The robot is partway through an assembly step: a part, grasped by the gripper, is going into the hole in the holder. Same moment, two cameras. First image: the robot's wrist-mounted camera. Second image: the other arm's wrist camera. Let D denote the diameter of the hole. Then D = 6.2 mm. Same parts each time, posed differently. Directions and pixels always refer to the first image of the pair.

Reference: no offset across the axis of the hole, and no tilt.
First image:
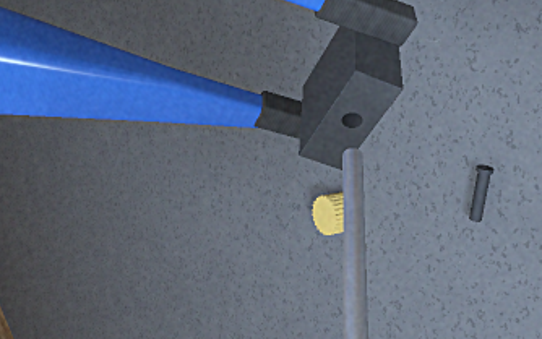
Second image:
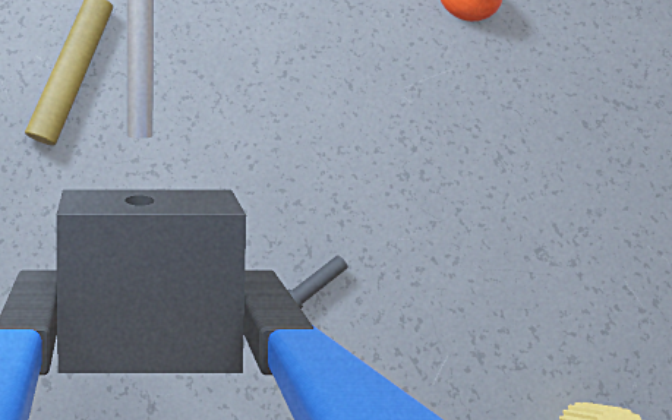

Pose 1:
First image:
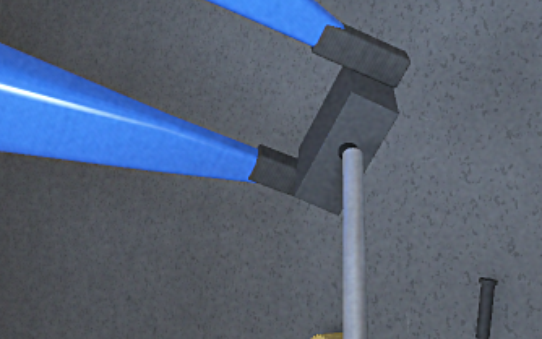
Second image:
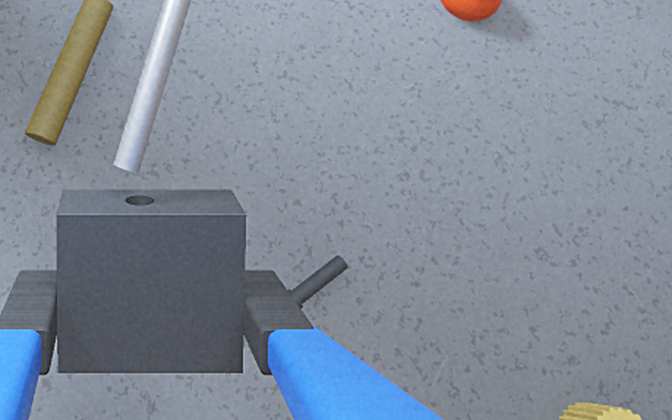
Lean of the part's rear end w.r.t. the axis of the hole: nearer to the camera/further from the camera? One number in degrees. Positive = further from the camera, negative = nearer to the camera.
19

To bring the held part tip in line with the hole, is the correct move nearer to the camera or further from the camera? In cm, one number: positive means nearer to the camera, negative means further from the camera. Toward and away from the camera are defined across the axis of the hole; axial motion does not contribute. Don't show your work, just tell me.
-0.27
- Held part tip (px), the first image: [352, 155]
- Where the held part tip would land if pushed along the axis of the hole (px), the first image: [352, 143]
